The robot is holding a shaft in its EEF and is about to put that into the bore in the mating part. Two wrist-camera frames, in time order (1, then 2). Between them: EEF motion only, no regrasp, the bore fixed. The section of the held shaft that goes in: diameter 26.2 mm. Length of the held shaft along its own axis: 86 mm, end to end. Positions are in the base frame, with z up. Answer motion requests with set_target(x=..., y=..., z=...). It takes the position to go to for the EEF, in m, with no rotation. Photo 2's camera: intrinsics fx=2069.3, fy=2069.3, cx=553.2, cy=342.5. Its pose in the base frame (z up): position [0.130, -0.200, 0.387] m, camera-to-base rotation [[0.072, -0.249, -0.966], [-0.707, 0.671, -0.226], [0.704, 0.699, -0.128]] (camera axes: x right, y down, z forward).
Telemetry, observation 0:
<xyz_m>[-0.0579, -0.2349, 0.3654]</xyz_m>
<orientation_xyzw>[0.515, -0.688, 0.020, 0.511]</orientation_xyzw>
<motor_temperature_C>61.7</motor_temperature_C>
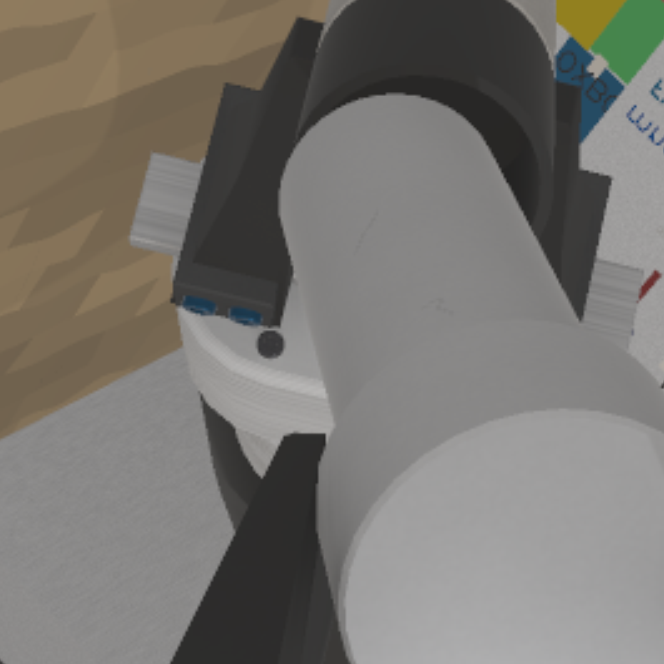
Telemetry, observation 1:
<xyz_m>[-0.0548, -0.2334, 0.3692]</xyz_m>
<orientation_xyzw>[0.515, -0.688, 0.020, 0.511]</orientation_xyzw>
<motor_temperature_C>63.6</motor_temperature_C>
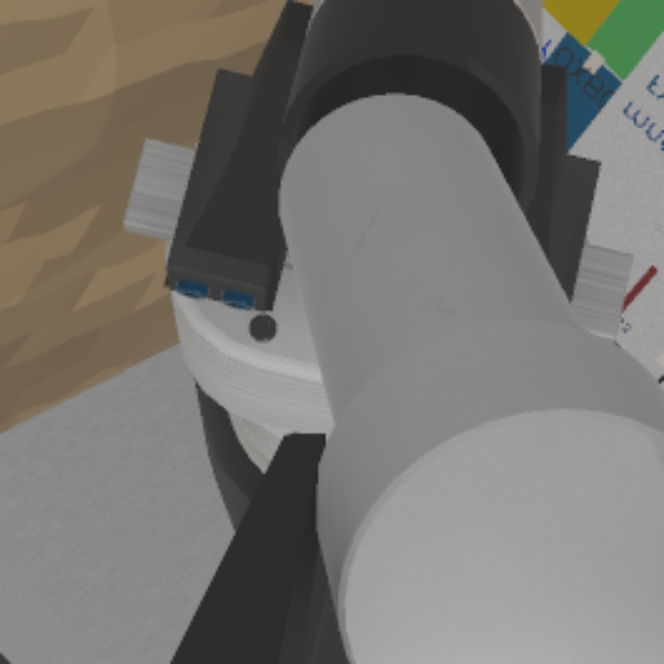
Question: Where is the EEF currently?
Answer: [-0.0548, -0.2334, 0.3692]
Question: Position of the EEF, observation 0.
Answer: [-0.0579, -0.2349, 0.3654]
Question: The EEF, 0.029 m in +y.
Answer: set_target(x=-0.0548, y=-0.2044, z=0.3692)
